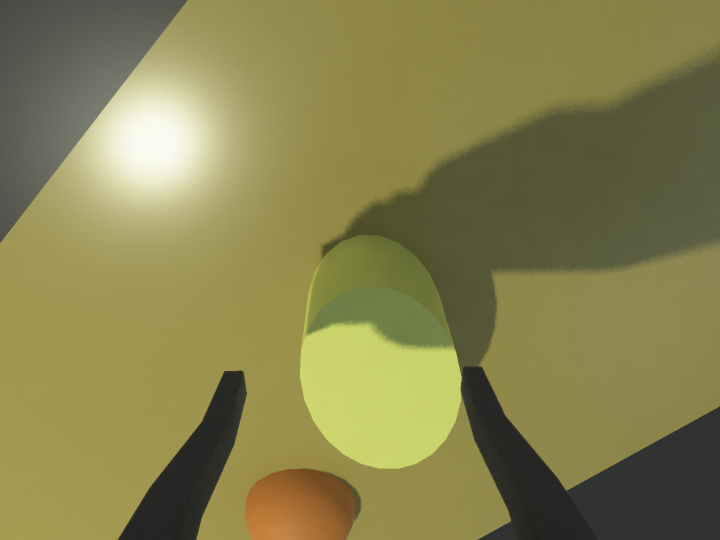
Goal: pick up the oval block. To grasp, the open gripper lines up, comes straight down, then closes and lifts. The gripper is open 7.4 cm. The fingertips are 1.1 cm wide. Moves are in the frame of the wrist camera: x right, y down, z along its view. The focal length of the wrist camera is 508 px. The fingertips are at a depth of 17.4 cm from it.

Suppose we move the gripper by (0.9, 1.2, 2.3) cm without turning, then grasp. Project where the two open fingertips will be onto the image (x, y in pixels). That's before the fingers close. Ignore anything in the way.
(282, 401) and (472, 397)

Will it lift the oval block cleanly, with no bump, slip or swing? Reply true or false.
false
